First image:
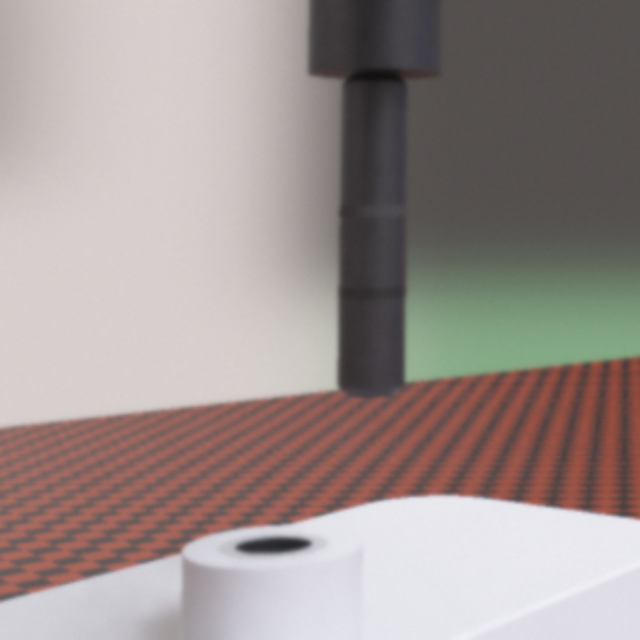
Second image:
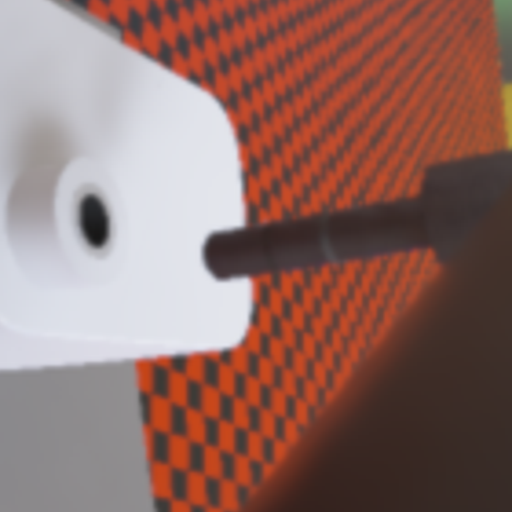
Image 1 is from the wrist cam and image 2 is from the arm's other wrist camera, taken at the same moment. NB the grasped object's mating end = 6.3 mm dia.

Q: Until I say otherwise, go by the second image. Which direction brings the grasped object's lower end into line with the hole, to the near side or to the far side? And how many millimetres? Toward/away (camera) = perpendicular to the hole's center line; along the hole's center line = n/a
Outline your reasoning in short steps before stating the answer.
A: The second image: tip at x=210, y=257, hole at x=94, y=221
The first image: tip at x=370, y=394, hole at x=273, y=545
Let g be the gap along the axis, d the offset away from the second image's camera, and s the offset downward in the second image
s ≈ 6.8 mm
In the second image it looks 13.4 mm out along the axis: 0.82 g + 0.58 d - 0.02 s = 13.4
In the first image it looks 8.6 mm across the axis (right is positive): 0.54 d + 0.84 s = 8.6
Solving: g = 12.7 mm, d = 5.3 mm
Answer: Near side, 5.3 mm
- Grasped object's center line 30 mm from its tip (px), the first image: x=374, y=74
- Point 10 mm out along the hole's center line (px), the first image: x=276, y=431
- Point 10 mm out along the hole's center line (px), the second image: x=159, y=209
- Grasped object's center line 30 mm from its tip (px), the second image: x=438, y=218
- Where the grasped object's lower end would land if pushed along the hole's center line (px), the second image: x=126, y=270
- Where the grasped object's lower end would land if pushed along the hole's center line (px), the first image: x=369, y=538
